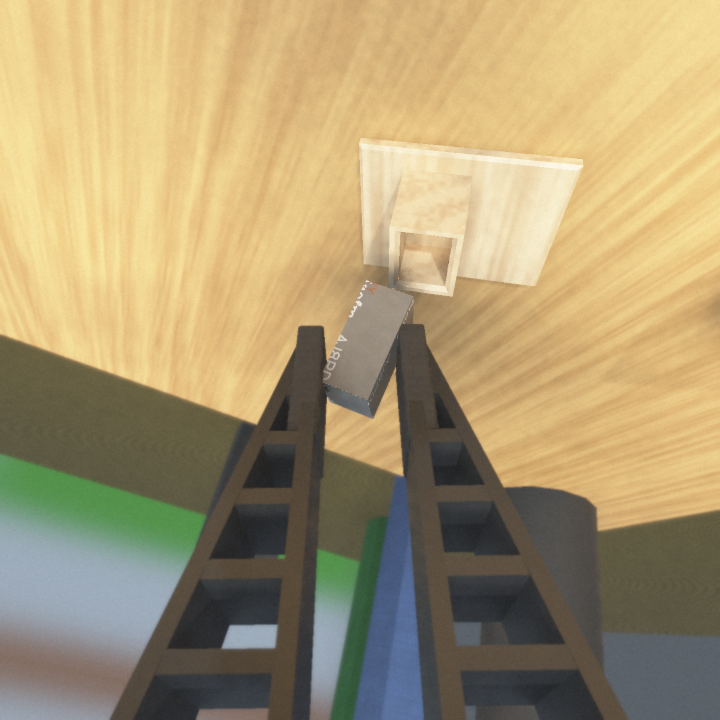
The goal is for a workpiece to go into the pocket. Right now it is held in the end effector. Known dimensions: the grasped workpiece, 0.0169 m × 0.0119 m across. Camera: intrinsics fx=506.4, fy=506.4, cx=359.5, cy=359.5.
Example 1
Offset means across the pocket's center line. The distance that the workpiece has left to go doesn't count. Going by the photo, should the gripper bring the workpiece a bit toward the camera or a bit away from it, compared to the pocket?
A bit toward the camera, 2 mm.

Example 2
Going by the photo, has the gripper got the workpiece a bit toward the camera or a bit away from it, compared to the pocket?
A bit away from the camera, 2 mm.

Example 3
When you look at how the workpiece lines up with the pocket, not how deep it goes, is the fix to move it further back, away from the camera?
No

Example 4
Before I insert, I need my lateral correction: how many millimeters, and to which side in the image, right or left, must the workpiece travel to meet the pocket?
6 mm, right

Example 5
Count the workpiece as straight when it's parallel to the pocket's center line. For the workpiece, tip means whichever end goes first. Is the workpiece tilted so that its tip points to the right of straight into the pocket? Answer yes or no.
yes

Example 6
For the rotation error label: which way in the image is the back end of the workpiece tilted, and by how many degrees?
Left, 11.5°

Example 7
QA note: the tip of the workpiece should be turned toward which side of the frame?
Left

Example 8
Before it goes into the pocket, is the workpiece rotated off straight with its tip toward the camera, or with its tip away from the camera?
It's rotated with its tip toward the camera.

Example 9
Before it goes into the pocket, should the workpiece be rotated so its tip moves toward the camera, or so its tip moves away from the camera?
It should be rotated so its tip moves away from the camera.
